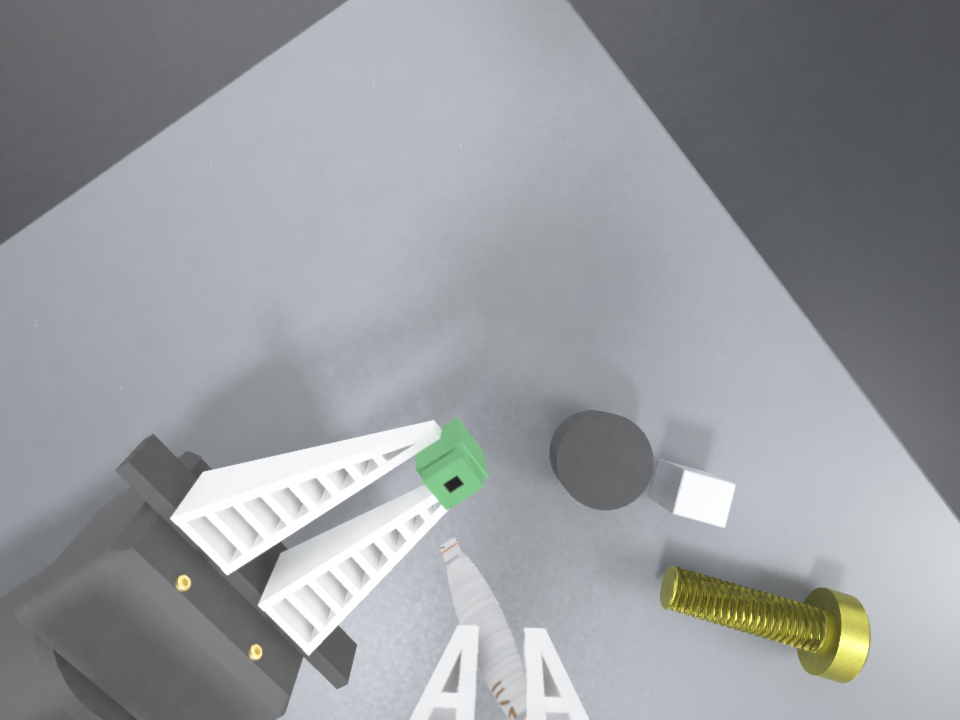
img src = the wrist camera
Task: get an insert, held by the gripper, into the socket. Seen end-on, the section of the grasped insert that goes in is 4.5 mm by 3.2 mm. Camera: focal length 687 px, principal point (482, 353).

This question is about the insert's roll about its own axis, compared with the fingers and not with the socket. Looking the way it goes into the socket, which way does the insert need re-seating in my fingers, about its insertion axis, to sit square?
Clockwise

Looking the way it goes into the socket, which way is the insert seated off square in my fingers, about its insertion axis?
Counterclockwise

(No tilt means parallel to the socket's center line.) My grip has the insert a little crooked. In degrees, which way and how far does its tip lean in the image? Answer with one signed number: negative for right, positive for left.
10°

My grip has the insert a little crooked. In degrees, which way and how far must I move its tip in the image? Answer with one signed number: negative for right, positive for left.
-10°

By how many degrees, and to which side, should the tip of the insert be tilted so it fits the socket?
10° to the right

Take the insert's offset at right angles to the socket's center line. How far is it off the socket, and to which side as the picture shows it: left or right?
2.7 mm to the left

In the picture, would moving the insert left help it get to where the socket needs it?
No

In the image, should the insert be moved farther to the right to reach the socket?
Yes

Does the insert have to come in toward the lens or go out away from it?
in

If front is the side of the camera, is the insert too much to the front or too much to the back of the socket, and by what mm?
Too much to the back, 1.7 mm.

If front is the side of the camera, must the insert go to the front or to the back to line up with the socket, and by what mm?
To the front, 1.7 mm.

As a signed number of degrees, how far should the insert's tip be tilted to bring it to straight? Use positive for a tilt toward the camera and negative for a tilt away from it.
+5°
